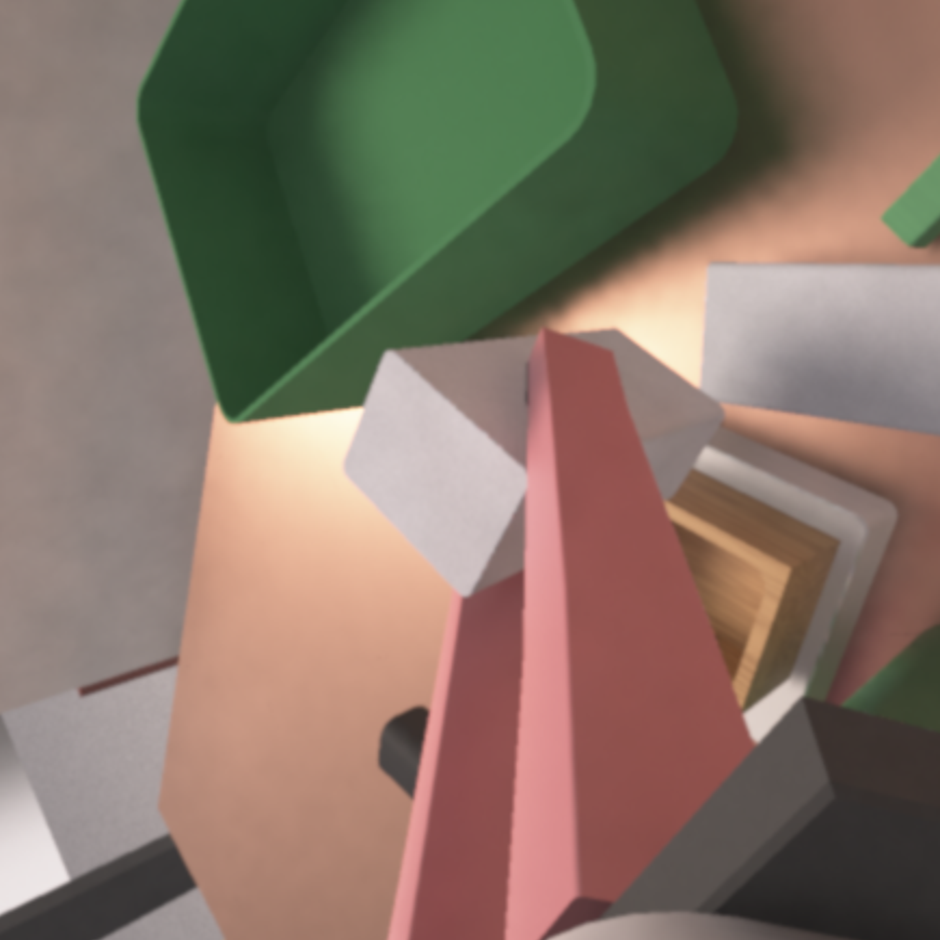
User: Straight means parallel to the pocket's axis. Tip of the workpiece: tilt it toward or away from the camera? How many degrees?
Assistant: Toward, 6.2°
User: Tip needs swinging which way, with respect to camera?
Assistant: Toward the camera.
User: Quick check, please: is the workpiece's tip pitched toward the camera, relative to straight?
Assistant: No
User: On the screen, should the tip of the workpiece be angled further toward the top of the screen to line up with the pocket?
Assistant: No
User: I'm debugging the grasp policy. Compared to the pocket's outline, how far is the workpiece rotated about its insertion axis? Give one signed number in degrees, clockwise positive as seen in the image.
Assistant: 16.0°
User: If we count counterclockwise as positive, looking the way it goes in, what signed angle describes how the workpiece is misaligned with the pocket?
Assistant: -16.0°
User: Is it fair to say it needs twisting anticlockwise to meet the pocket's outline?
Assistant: Yes
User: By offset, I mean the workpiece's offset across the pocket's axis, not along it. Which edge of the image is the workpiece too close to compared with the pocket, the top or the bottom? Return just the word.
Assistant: top
